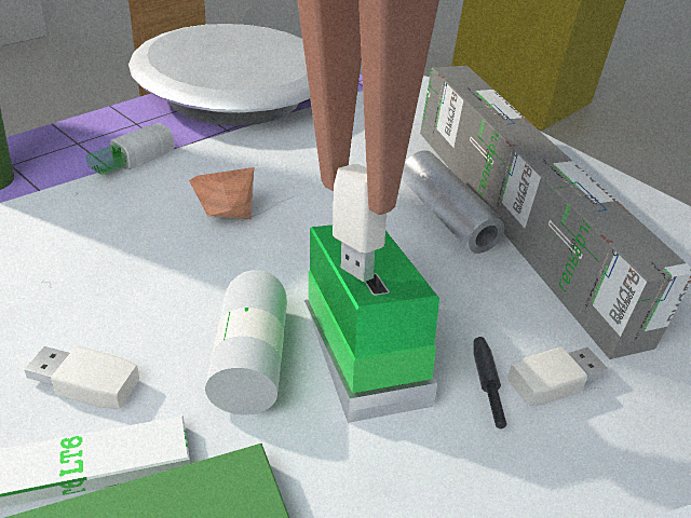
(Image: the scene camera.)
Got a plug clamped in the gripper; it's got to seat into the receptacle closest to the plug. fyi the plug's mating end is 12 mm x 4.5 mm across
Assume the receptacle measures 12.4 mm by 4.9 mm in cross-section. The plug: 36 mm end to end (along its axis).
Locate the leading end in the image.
[356, 273]
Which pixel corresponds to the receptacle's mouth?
[374, 284]
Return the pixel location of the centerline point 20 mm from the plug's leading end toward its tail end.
[359, 219]
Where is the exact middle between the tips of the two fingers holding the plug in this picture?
[356, 198]
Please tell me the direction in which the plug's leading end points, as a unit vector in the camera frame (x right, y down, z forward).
[-0.03, 0.88, 0.48]
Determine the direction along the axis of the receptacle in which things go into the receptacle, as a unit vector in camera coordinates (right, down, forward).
[-0.03, 0.88, 0.48]
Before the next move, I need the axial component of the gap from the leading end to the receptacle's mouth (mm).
3.6
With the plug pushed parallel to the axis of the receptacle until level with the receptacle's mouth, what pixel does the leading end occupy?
[356, 282]
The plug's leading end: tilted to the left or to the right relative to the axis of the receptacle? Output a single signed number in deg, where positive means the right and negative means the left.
0
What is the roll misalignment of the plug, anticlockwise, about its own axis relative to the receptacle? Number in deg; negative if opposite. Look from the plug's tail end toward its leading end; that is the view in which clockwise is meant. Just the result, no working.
23
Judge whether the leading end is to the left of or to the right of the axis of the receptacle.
left
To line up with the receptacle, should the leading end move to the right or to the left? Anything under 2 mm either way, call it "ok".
right
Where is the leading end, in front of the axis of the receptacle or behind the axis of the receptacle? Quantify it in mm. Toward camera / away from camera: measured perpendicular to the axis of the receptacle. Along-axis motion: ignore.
0.4 mm behind
